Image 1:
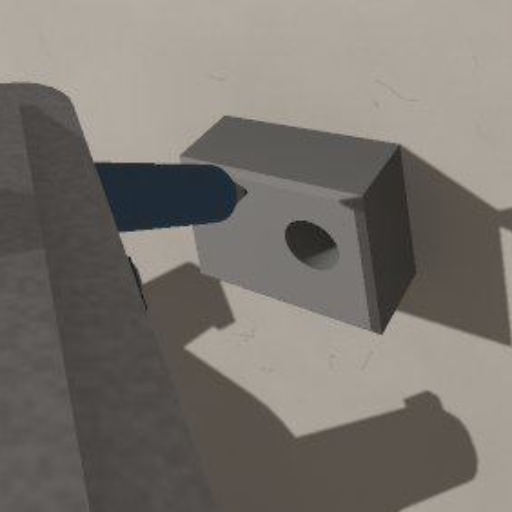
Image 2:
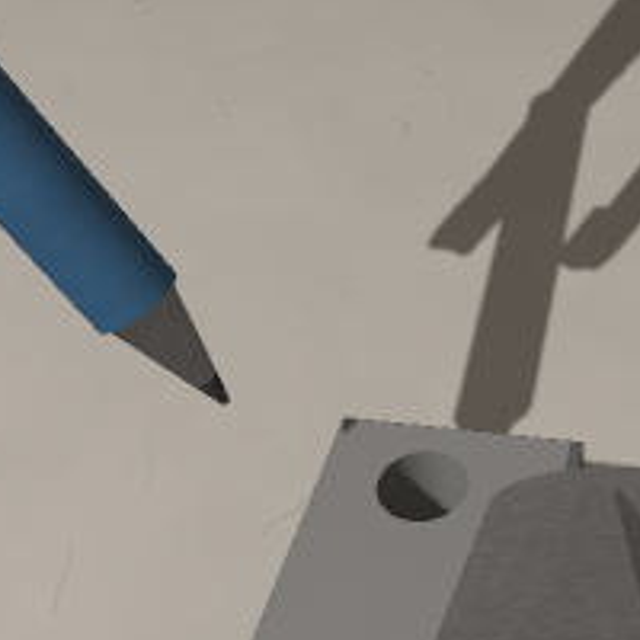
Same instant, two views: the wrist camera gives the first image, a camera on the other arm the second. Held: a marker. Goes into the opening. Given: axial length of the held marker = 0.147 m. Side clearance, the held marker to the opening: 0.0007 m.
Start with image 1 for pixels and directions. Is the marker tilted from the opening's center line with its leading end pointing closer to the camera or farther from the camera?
farther
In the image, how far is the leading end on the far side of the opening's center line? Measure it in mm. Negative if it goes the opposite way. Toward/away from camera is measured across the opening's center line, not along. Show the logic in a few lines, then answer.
Image 1: leading end at [245, 192], opening at [311, 245]
Image 2: leading end at [226, 402], opening at [422, 485]
Let g be the gap along the axis, d the offset away from image 1's camera, and s the offset to the right in image 1
s ≈ -17.2 mm
In image 1 it looks -0.2 mm out along the axis: 0.68 g + 0.73 d + 0.04 s = -0.2
In image 2 it looks 14.5 mm out along the axis: 0.67 g - 0.63 d + 0.4 s = 14.5
Solving: g = 17.3 mm, d = -15.5 mm
=> -15.5
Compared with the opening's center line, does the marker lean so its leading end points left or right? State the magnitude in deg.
right, 14°
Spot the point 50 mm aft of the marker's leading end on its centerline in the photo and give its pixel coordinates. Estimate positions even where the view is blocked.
[124, 196]
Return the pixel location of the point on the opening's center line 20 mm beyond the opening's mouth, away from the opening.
[274, 294]
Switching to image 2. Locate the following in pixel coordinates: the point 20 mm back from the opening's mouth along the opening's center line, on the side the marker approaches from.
[406, 380]
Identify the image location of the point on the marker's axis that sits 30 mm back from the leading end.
[61, 216]
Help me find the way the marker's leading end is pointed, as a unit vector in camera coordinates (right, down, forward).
[0.49, 0.71, 0.51]
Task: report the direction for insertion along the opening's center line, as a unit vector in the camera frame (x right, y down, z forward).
[0.02, 0.71, 0.71]
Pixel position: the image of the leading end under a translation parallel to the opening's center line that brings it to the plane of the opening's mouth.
[254, 492]
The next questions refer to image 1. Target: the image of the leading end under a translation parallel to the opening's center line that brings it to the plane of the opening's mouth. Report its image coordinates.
[279, 155]
